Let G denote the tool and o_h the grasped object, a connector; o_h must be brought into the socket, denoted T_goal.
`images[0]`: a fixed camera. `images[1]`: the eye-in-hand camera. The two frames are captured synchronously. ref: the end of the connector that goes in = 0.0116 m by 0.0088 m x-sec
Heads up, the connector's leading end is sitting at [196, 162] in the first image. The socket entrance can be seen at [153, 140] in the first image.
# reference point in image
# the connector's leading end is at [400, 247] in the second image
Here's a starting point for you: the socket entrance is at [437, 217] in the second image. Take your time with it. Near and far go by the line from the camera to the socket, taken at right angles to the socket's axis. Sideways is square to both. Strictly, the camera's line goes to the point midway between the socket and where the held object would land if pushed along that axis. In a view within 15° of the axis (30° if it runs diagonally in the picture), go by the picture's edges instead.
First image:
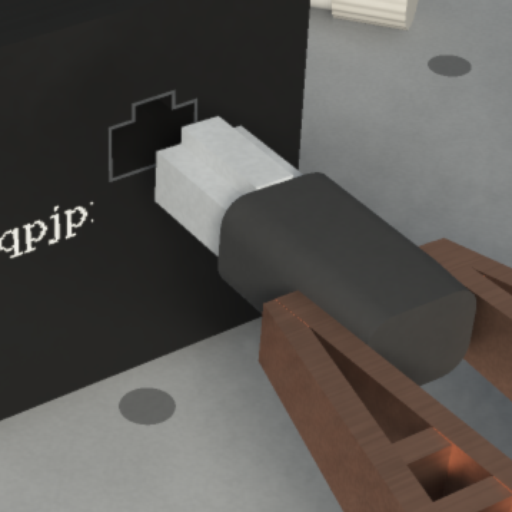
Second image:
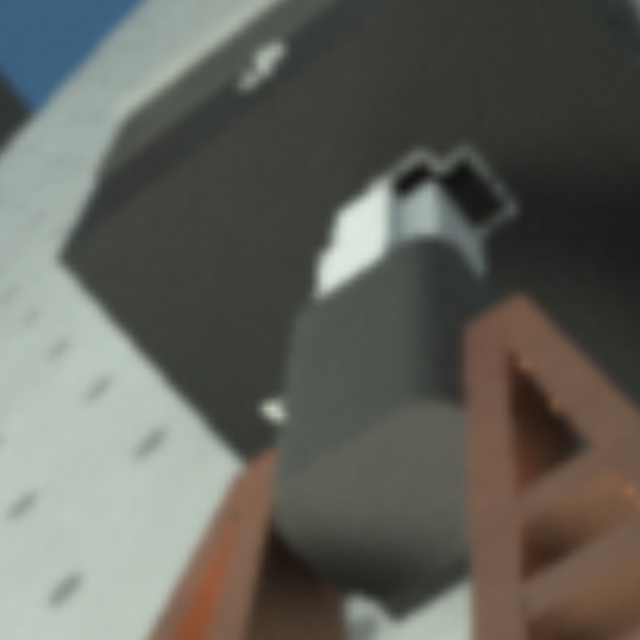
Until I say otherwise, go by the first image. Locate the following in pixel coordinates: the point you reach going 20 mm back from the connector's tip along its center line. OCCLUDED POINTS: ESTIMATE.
[298, 247]
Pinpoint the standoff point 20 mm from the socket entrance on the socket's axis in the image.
[246, 219]
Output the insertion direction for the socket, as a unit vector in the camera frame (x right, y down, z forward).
[-0.54, -0.55, 0.64]
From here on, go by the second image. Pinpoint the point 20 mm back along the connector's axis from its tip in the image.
[399, 354]
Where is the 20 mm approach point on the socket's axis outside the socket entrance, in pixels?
[442, 310]
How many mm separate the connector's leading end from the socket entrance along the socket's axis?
11.6 mm
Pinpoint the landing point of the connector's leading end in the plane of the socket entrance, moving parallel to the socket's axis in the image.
[401, 197]
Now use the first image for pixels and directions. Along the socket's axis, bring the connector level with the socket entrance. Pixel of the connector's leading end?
[143, 117]
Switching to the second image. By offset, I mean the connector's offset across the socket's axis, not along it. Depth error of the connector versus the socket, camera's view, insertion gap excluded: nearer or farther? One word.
nearer
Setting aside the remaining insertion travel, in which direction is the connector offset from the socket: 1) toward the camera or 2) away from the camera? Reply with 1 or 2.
1
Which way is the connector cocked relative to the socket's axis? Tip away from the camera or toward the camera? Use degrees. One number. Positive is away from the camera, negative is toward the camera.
0
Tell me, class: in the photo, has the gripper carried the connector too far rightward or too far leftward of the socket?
It has carried it too far leftward.
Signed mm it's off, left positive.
3.3 mm
